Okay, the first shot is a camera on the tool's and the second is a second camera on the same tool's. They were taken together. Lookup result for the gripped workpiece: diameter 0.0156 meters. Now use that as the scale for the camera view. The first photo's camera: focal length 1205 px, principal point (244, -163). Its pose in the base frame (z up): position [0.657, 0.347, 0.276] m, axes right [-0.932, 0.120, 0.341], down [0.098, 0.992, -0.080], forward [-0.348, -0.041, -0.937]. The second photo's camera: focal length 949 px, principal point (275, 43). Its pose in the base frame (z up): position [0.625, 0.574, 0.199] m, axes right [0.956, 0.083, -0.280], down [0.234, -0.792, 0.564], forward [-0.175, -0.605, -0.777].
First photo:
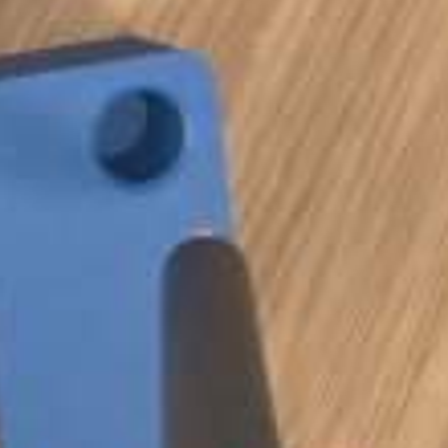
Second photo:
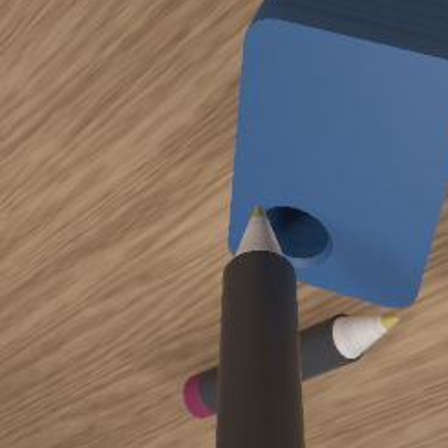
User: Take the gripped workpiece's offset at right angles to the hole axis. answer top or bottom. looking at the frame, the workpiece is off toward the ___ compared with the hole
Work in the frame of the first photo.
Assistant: bottom
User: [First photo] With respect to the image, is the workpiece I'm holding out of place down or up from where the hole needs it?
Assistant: down
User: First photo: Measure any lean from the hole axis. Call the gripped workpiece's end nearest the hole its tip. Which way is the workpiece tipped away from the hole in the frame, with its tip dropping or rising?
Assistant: rising
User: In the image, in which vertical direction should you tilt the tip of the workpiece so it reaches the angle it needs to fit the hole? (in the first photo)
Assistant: Down
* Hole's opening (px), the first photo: (143, 137)
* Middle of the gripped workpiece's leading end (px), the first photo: (201, 227)
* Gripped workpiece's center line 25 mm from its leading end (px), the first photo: (206, 285)
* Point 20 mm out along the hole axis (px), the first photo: (172, 154)
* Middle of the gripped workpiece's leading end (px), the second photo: (259, 207)
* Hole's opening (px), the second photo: (290, 237)
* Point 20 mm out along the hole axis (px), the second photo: (267, 299)
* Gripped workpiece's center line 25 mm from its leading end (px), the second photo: (259, 286)
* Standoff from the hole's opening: 9.0 mm
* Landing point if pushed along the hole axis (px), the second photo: (270, 181)
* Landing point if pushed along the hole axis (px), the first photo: (187, 217)
